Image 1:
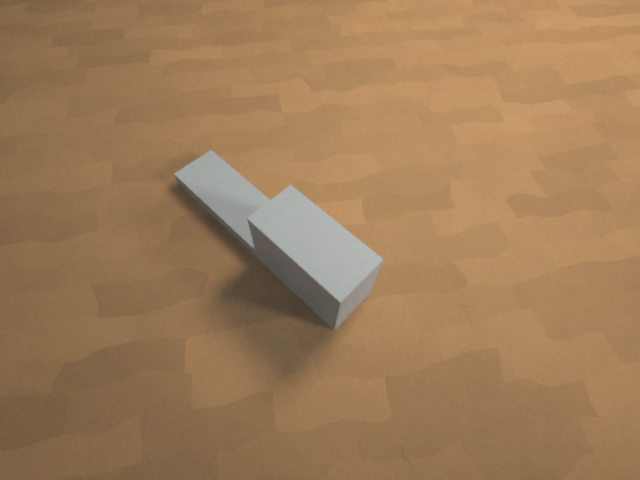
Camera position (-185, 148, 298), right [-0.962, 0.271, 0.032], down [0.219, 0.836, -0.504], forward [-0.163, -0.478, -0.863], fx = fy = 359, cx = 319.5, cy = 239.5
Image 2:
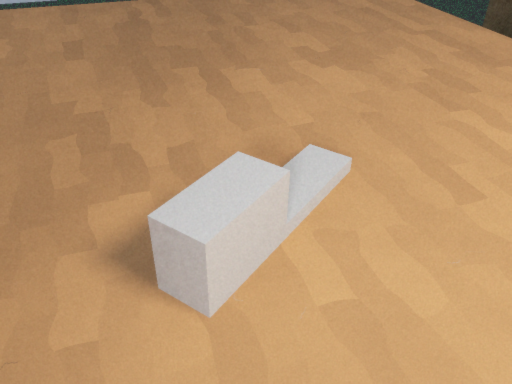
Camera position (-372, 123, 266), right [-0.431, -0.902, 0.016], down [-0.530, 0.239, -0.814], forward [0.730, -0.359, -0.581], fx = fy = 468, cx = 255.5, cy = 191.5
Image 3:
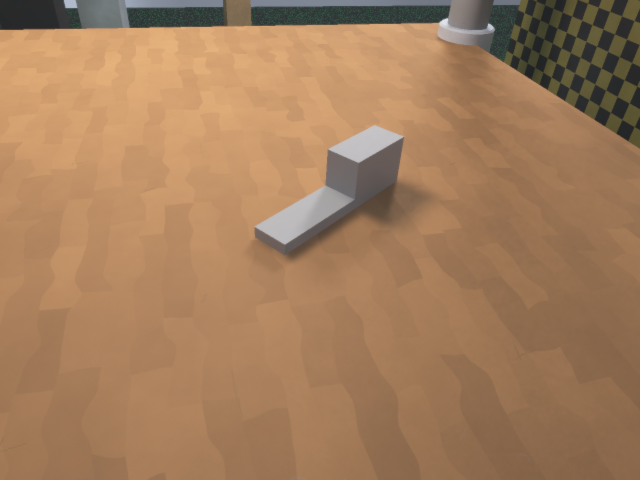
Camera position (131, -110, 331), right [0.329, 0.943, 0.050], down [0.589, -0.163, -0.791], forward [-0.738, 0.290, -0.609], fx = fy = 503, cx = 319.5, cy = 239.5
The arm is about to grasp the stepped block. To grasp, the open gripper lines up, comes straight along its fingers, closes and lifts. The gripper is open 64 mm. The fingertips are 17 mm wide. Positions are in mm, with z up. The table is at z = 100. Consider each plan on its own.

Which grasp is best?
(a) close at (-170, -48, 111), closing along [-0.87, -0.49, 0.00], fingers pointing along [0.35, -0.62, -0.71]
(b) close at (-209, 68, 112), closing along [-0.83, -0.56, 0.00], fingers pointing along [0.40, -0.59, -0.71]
(b)

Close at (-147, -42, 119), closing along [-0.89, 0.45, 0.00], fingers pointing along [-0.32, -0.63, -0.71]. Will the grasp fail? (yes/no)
yes

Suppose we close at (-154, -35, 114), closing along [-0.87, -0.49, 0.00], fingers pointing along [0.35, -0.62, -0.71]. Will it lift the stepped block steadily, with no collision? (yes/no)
no

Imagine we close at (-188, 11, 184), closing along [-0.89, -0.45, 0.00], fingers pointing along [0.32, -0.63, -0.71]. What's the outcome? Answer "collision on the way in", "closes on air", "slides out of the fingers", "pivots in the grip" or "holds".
closes on air

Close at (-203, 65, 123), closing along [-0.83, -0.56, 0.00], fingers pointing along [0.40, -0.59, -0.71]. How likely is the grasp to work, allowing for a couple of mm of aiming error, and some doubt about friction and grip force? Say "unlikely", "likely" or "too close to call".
likely

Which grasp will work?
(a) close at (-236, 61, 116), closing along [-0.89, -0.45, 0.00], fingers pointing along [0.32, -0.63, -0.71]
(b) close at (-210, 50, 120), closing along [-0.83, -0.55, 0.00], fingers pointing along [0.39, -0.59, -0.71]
(b)
